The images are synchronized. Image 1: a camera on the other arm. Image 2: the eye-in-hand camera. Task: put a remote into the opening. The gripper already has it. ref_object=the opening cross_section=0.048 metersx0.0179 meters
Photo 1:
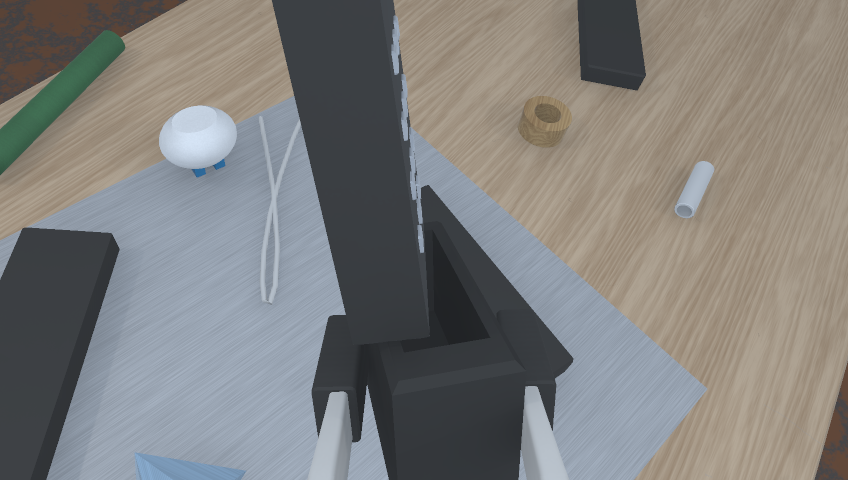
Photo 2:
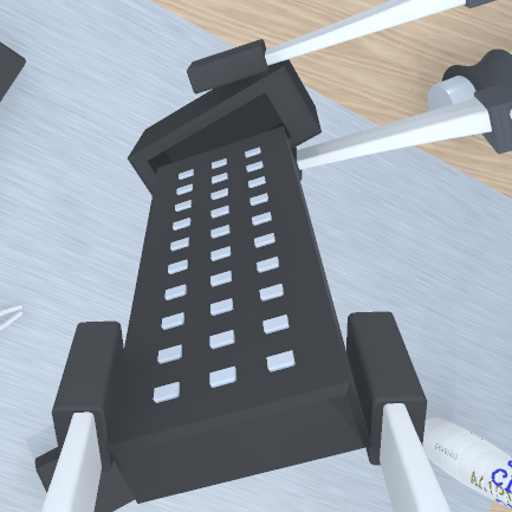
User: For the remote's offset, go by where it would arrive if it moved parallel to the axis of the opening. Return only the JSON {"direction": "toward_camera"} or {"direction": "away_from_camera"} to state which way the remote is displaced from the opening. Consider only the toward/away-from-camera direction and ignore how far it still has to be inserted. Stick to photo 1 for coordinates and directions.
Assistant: {"direction": "toward_camera"}

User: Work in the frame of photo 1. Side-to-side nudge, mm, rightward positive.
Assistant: 6.1 mm

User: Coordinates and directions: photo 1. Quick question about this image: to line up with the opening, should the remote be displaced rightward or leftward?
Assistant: It should be displaced rightward.

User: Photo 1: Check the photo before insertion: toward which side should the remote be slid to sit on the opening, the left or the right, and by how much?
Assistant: The right, 6.1 mm

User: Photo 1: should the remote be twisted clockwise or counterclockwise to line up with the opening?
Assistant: counterclockwise

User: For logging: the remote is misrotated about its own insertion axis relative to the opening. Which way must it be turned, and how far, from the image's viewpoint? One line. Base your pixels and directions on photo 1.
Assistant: counterclockwise 12 degrees

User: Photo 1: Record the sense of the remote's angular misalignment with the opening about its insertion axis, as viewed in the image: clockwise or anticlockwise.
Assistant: clockwise

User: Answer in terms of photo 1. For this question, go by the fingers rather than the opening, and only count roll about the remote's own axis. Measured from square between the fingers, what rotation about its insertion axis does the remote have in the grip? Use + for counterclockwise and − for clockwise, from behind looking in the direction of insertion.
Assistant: 17°

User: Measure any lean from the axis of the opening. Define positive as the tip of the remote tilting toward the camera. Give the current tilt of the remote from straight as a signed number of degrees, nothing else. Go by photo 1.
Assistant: -2

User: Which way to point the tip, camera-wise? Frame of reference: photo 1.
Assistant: Toward the camera.

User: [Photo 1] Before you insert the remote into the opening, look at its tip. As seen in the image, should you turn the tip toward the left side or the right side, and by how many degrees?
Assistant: The left side, 5 degrees

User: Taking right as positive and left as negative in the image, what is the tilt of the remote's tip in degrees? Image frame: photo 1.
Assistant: 5°

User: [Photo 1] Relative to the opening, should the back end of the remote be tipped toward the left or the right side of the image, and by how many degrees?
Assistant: Toward the right side, 5 degrees
